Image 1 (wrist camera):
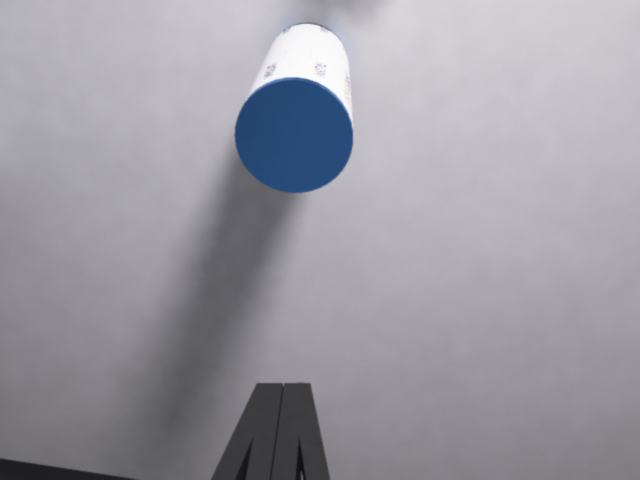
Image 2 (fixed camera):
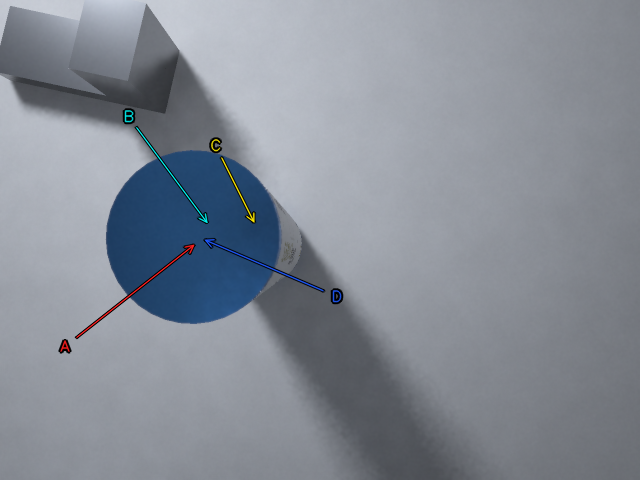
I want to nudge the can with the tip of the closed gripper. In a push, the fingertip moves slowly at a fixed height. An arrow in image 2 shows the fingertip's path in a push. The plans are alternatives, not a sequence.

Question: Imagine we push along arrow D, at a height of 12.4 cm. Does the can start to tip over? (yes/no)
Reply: yes

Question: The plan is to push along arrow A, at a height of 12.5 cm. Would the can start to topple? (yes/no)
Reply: yes
